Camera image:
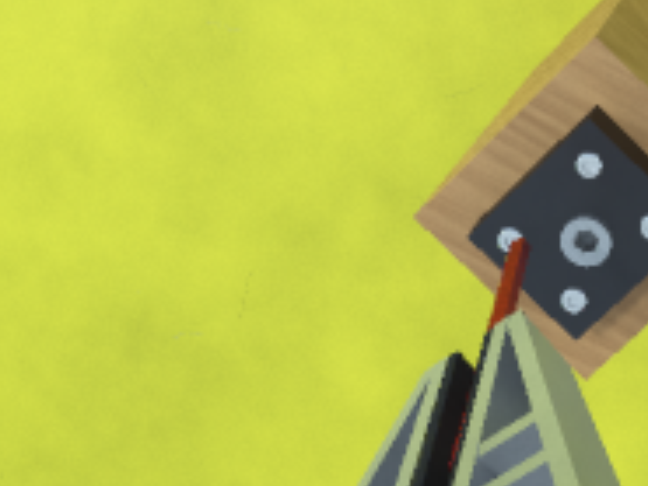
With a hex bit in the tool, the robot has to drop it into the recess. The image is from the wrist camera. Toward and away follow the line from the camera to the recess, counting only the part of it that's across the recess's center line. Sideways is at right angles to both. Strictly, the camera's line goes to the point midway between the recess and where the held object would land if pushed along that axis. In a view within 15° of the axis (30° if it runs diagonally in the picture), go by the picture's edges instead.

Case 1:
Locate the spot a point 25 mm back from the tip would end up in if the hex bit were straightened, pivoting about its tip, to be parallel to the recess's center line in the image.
[479, 319]
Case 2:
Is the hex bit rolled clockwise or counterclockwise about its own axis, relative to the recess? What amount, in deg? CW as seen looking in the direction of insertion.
Can't tell exactly from this view: probably between 35.0° clockwise and 10.0° counterclockwise. I'd look again from closer, or from another side.
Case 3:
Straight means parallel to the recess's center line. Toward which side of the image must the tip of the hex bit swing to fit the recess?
Right
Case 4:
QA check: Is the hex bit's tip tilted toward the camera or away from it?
The tip is tilted 2.8° away from the camera.
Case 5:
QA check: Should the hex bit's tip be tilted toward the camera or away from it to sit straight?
The tip should be tilted 2.8° toward the camera.
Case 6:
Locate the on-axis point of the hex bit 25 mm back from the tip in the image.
[501, 319]
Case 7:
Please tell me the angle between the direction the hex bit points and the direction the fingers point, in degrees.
5.9°
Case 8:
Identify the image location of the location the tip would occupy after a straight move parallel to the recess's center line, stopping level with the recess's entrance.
[545, 201]
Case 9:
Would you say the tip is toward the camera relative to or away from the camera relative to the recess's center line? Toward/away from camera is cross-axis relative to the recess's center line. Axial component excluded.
toward
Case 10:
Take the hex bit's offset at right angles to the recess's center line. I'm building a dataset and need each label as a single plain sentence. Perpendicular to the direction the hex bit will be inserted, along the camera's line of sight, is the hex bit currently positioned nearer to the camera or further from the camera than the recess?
It is positioned nearer to the camera.
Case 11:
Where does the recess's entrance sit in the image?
[585, 242]
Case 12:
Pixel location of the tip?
[520, 247]
